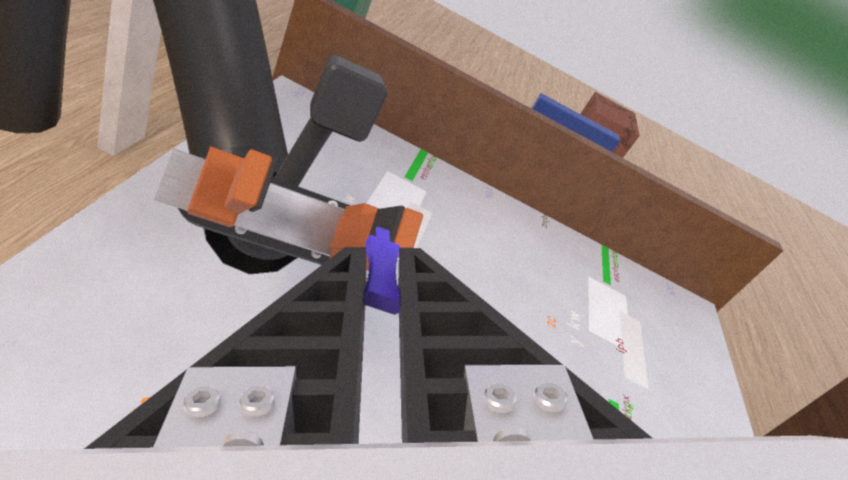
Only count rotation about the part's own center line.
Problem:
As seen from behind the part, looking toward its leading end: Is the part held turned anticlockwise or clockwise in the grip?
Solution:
Clockwise

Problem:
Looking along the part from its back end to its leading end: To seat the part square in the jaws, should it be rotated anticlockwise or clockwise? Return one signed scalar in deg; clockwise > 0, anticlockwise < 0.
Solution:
-22

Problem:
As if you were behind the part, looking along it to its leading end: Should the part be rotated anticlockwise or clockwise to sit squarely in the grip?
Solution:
Anticlockwise

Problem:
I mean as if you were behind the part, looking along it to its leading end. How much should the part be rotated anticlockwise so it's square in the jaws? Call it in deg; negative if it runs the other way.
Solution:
+22

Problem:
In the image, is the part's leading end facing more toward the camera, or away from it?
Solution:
Away
